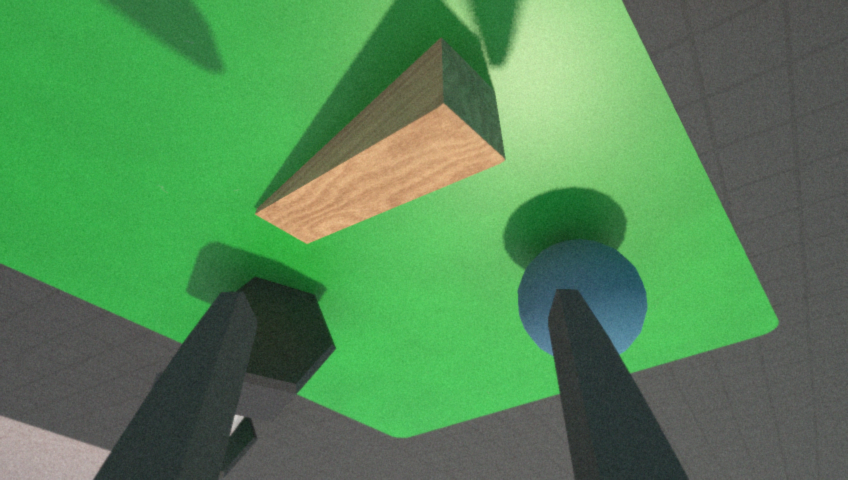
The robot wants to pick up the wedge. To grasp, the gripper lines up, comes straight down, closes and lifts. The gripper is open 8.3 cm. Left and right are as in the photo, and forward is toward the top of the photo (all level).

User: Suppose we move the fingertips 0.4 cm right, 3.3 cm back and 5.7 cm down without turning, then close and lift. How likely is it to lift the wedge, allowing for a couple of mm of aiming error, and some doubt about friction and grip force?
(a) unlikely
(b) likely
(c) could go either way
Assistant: a
